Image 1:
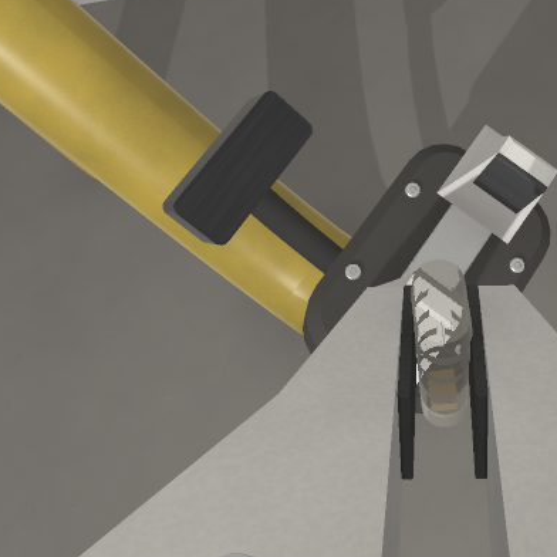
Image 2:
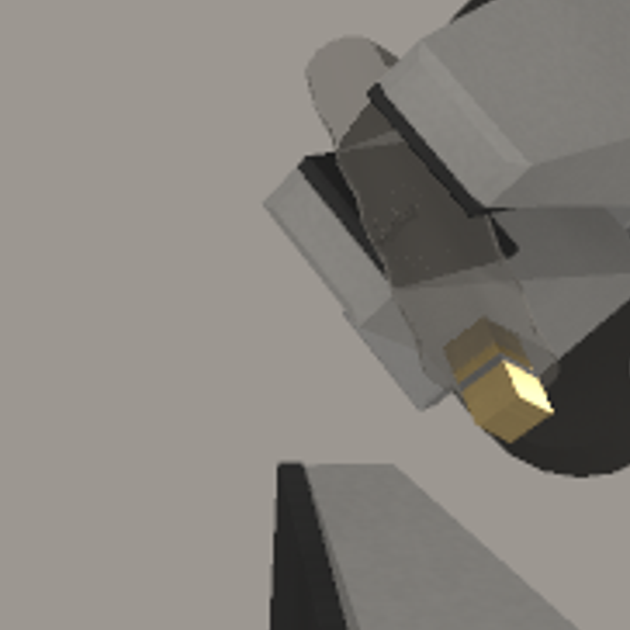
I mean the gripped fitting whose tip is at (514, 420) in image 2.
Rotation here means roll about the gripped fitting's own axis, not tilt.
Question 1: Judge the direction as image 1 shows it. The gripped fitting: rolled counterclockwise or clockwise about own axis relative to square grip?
Counterclockwise
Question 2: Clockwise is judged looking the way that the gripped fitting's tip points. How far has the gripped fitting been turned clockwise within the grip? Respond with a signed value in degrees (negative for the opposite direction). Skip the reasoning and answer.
-6
